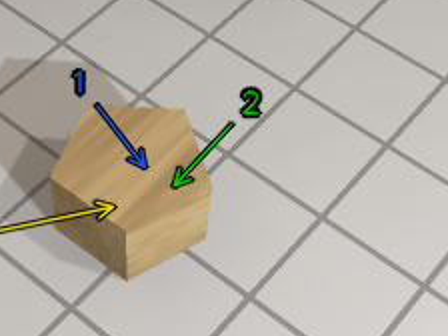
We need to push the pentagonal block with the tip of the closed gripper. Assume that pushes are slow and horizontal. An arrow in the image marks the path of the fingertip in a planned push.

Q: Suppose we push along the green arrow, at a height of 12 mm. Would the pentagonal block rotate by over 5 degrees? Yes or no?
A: Yes
